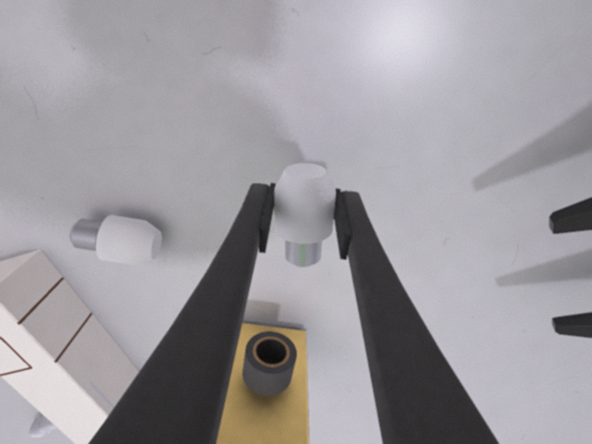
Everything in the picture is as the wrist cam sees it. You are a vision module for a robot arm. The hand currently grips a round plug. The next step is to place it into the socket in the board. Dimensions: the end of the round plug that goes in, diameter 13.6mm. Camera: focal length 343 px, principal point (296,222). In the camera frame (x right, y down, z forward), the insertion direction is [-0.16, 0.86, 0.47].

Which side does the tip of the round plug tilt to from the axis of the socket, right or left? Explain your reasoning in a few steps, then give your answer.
Tip at (302,259)
30 mm back along its center line: (304,186)
If it were straight, that would be at (318,186)
The difference has a component of 13.3 px left
At about 3.01 px/mm, that's 13.3 / 3.01 = 4.4 mm
Its back end leans asin(4.4 / 30) = 8° that way, so its tip points right
Answer: Right
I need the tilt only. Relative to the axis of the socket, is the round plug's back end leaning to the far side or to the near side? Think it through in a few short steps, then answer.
If it were straight, the round plug would be seen about 56° from end-on
It's seen about 53° from end-on
Its back end leans 56 - 53 = 3° to the near side, so its tip points to the far side
Answer: Near side
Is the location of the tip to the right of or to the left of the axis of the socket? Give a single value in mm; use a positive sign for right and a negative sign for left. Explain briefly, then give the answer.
Tip at (302,259), socket at (271,351)
Gap along the axis ≈ 52.6 mm
Pushed straight in, it lands at (282,354)
Its miss has a component of 11.8 px right
Scale that way ≈ 2.23 px/mm
Offset = 11.8 / 2.23 = 5.3 mm
Answer: 5.3
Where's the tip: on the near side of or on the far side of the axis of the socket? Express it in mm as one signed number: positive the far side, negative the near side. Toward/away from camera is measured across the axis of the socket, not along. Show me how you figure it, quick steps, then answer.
Tip at (302,259), socket at (271,351)
Gap along the axis ≈ 52.6 mm
Pushed straight in, it lands at (282,354)
Its miss has a component of 1.4 px to the near side
Scale that way ≈ 1.81 px/mm
Offset = 1.4 / 1.81 = 0.8 mm
Answer: -0.8
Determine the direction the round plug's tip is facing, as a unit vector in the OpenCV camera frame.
[-0.01, 0.86, 0.51]
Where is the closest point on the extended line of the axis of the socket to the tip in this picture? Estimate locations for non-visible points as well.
(289,255)
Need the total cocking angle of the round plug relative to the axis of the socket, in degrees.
9
